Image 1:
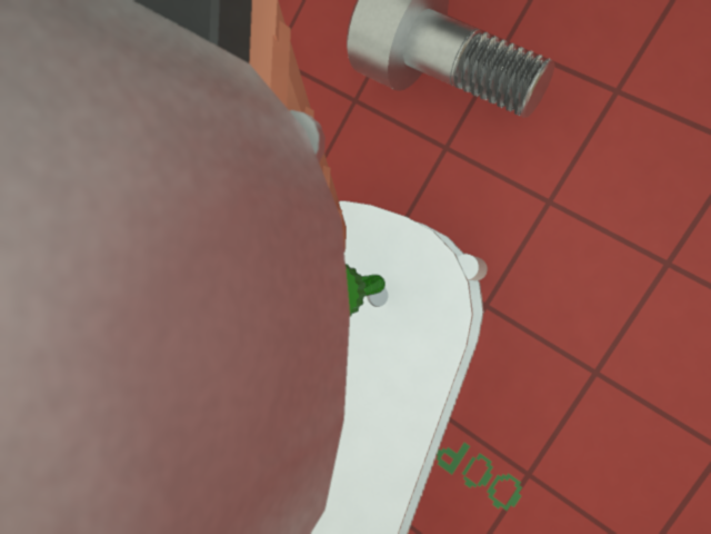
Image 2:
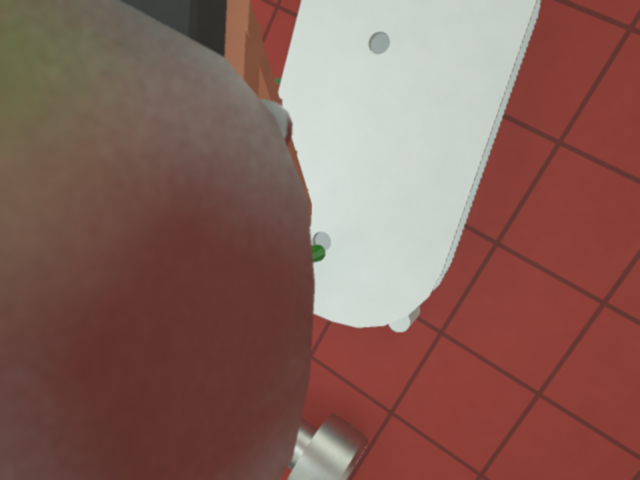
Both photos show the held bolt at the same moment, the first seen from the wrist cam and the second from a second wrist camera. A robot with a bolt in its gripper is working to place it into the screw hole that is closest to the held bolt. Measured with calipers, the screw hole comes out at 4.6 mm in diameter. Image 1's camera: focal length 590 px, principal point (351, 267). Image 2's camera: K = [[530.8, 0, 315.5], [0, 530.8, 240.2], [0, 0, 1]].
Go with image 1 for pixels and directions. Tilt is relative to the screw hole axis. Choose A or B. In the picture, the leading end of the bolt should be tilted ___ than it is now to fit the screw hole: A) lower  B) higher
A
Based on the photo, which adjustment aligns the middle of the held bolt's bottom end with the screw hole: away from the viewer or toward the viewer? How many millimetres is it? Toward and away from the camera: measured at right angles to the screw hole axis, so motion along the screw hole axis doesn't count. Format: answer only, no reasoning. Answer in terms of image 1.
Away, 0.4 mm
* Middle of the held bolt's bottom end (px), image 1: (376, 283)
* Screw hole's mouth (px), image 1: (377, 295)
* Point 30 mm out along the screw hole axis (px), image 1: (315, 297)
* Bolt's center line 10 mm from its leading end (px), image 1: (358, 287)
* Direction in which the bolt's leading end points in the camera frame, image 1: [0.37, -0.04, 0.93]
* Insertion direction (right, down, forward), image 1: [0.36, 0.04, 0.93]
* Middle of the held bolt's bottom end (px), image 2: (317, 252)
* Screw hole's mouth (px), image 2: (321, 241)
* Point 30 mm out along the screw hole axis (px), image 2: (259, 260)
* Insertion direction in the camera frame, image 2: [0.38, -0.11, 0.92]
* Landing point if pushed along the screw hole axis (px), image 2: (320, 251)
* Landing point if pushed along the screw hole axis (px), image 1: (379, 283)
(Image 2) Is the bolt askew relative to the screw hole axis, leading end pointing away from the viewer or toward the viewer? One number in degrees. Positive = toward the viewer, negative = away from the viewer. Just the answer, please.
-2
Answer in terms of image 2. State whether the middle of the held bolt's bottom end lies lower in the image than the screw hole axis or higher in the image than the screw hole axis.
Lower
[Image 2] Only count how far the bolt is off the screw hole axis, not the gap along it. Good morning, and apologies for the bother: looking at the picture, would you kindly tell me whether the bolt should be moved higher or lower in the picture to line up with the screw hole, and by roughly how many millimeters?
Higher, by 2.2 mm
